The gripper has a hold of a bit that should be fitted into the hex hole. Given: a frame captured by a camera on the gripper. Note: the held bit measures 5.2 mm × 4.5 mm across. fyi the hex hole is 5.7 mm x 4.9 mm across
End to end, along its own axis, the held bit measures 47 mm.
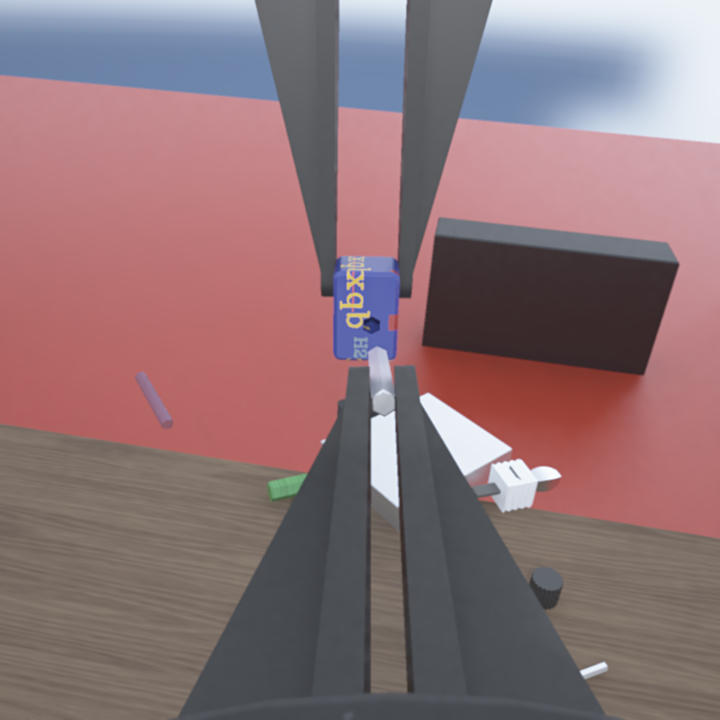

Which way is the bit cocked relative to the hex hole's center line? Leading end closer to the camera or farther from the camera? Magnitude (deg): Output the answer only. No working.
14 deg farther

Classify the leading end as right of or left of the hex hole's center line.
right

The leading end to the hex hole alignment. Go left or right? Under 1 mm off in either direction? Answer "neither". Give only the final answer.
left

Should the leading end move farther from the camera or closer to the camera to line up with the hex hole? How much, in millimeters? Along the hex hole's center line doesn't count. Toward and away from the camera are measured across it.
2 mm farther

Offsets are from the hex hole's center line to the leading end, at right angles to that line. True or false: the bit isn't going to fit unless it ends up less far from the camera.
False

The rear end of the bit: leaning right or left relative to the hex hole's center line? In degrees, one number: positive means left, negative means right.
-1
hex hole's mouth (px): [371, 325]
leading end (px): [377, 356]
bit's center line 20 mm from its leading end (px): [379, 373]
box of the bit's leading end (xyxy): [368, 346, 386, 366]
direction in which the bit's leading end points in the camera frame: [0.00, -0.19, 0.98]
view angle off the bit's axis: 11 deg
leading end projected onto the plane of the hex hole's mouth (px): [376, 318]
